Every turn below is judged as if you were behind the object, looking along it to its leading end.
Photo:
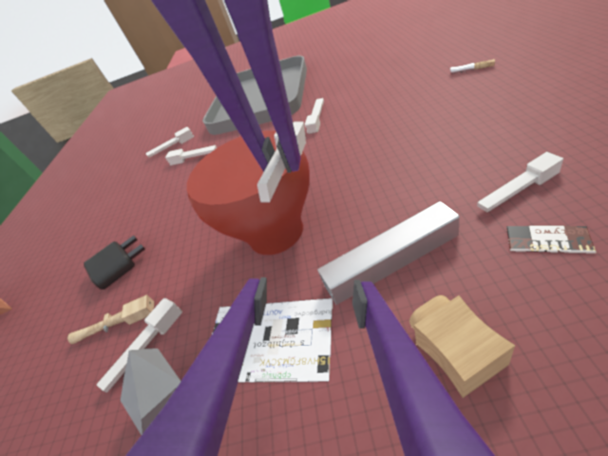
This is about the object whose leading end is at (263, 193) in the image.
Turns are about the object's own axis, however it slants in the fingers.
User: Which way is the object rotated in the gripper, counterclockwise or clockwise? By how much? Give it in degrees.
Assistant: Counterclockwise, 9 degrees
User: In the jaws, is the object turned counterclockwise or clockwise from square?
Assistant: Counterclockwise
